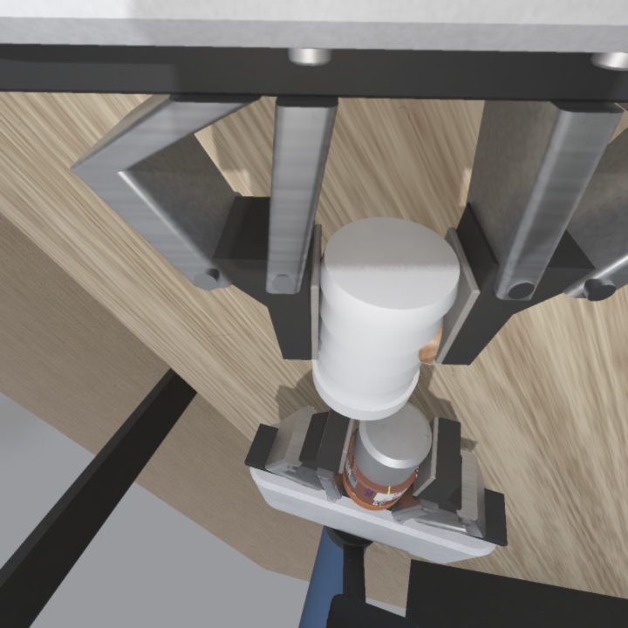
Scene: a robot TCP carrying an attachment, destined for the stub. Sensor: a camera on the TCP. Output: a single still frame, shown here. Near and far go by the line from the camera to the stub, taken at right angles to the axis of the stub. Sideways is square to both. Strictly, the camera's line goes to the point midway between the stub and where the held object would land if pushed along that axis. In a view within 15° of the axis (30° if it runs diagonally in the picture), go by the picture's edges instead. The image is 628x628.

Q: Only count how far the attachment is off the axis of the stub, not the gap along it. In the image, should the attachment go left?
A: No
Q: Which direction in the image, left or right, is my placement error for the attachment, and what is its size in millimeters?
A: Left, 16.8 mm
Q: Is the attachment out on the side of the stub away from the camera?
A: Yes
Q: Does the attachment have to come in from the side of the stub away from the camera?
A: Yes
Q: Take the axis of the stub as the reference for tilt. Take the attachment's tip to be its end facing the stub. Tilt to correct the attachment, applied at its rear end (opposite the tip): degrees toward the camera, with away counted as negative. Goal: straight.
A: -2°
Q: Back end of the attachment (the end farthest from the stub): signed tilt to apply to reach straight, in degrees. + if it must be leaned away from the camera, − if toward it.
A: 2°
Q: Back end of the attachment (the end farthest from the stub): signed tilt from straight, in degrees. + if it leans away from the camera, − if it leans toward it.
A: -2°
